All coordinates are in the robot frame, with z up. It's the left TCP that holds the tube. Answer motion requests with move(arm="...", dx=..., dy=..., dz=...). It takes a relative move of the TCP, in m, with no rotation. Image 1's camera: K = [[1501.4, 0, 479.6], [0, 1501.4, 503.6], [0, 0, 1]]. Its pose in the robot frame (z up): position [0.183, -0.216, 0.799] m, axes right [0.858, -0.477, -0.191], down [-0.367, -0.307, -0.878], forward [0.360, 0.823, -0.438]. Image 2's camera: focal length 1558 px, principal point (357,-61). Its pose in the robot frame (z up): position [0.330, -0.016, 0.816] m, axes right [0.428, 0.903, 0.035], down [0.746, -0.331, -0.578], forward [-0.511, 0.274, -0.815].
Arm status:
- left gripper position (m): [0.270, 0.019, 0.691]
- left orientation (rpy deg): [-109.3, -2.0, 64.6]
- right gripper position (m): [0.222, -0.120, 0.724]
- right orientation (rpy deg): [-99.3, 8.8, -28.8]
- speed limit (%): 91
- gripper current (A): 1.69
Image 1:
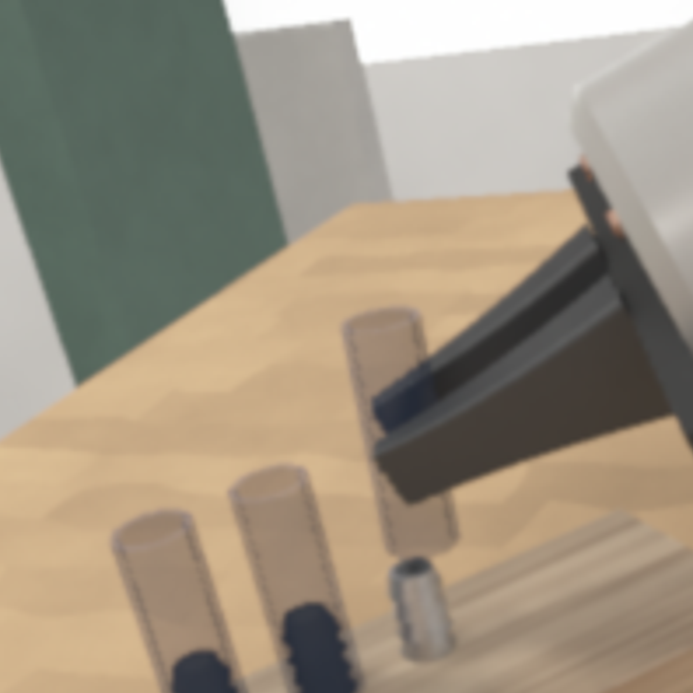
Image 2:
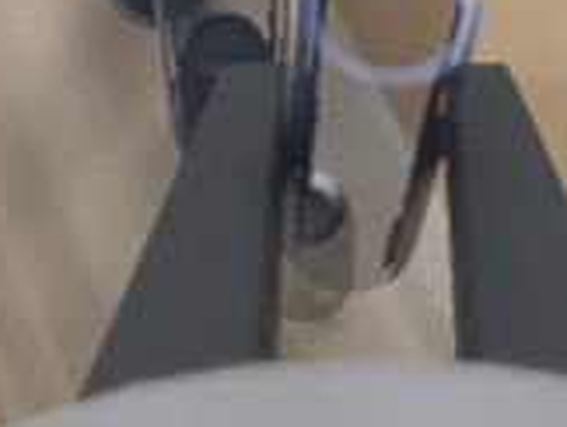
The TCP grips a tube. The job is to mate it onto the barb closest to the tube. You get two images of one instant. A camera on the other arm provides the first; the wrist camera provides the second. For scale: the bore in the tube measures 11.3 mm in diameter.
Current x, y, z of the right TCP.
[0.222, -0.120, 0.724]

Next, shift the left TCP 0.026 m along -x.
move(arm="left", dx=-0.026, dy=0.000, dz=0.000)
